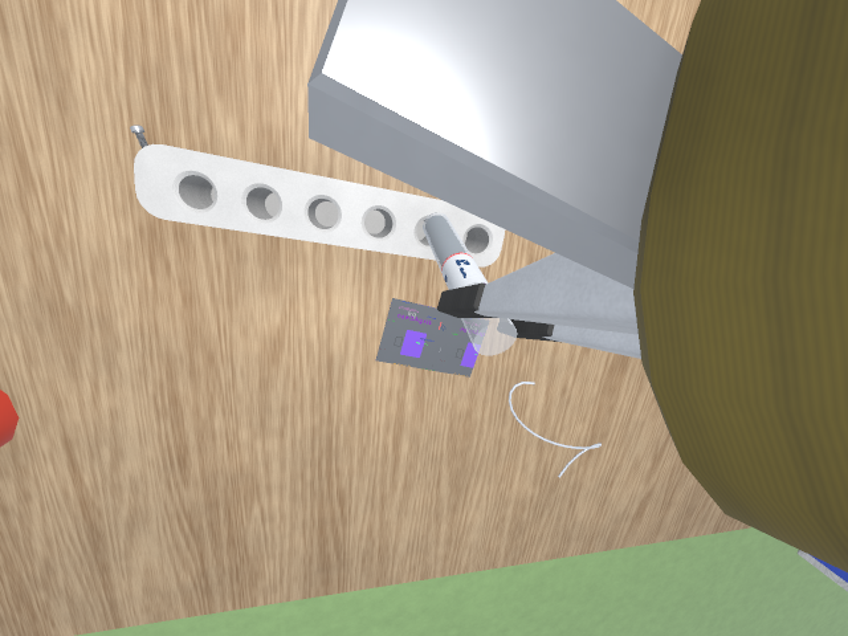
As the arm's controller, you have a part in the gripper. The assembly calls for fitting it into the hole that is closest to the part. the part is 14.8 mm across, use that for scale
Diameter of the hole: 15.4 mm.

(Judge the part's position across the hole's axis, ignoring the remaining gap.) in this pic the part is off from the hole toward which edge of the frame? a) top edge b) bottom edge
a

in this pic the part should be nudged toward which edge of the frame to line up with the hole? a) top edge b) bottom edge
b

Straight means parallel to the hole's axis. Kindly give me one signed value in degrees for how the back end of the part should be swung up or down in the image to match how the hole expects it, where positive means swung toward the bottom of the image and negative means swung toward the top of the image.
-21°
